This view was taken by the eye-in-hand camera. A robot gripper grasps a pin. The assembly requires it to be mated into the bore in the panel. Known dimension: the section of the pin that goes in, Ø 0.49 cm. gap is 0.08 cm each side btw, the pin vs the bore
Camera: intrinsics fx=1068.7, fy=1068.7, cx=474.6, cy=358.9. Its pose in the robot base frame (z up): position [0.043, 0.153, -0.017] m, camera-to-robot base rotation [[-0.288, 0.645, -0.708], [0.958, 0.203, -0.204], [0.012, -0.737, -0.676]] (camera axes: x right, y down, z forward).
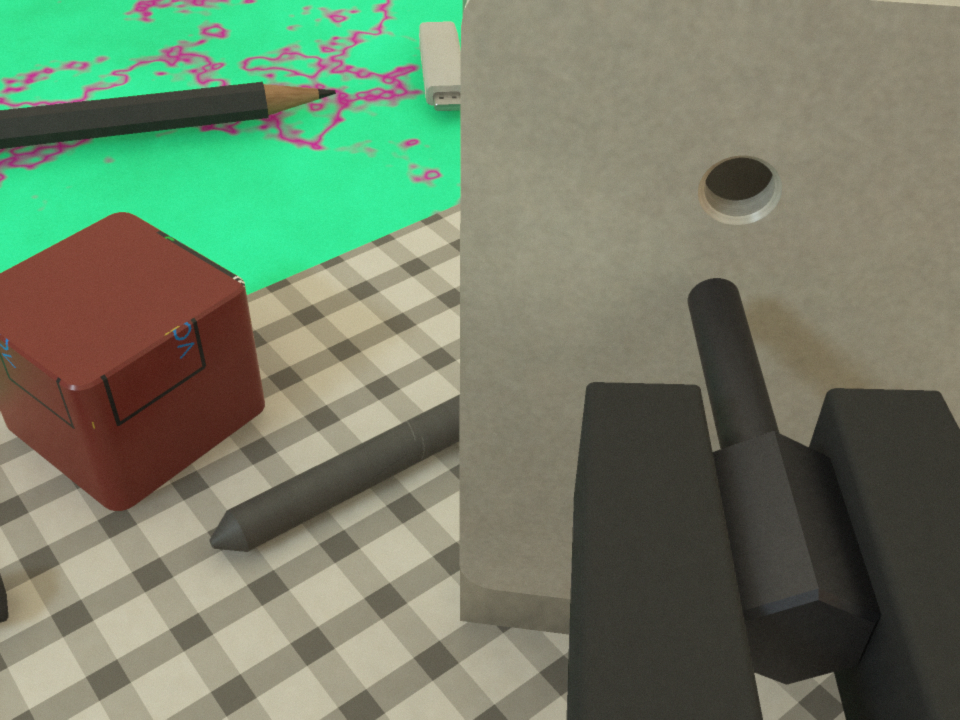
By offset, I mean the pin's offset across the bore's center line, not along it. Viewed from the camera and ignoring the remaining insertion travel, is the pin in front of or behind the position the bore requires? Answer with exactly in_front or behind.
behind
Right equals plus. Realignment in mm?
2.9 mm
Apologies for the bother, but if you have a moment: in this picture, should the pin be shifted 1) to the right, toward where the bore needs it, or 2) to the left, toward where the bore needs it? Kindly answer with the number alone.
1
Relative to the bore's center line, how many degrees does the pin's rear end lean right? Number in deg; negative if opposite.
7
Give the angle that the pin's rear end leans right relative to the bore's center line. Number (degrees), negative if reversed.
7
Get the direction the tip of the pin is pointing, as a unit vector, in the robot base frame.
[-0.96, -0.28, -0.02]
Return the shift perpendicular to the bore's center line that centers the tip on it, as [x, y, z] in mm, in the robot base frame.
[-0.2, 1.0, 9.3]
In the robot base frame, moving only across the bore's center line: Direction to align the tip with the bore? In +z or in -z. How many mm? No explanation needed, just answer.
9.3 mm +z
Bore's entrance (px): (739, 191)
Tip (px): (713, 298)
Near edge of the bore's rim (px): (738, 161)
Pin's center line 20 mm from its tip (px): (752, 451)
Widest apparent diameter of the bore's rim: 72 px
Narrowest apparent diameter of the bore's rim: 58 px
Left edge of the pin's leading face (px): (687, 302)
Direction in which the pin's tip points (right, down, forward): [0.01, -0.66, 0.75]
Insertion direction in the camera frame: [0.14, -0.67, 0.73]
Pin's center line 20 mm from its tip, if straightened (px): (719, 452)
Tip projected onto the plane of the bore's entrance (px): (712, 269)
